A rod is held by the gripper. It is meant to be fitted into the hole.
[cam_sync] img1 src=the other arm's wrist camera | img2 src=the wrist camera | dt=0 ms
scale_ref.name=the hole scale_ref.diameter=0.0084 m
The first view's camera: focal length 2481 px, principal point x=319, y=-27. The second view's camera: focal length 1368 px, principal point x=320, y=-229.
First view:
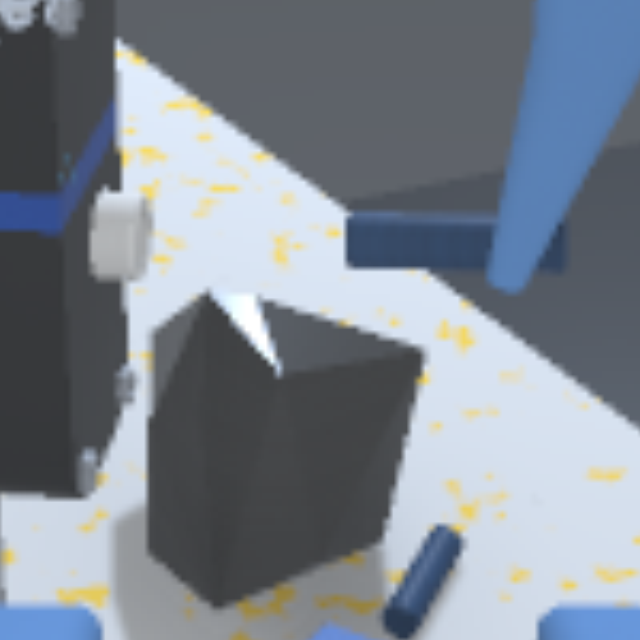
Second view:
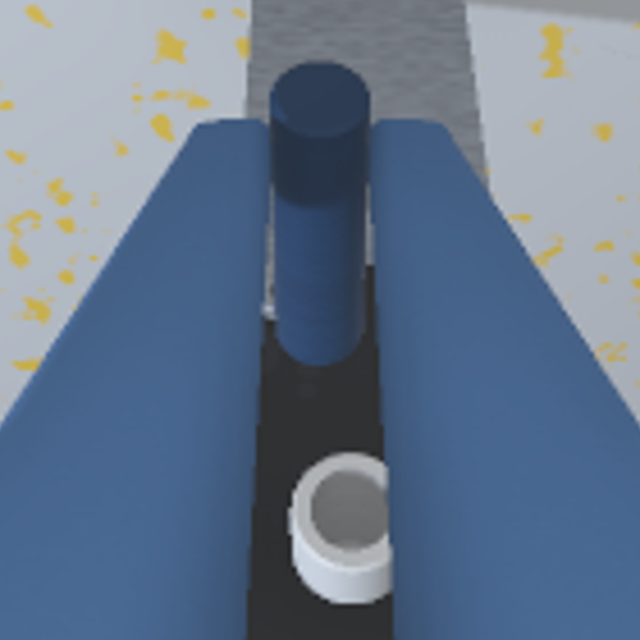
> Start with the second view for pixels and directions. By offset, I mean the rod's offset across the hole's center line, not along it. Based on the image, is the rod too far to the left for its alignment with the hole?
Yes

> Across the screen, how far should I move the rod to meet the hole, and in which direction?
3 mm to the right

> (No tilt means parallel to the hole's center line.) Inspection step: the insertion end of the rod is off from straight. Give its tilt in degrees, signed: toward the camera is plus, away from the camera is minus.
-2°

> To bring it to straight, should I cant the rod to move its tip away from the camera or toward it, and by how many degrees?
Tip toward the camera, 2°
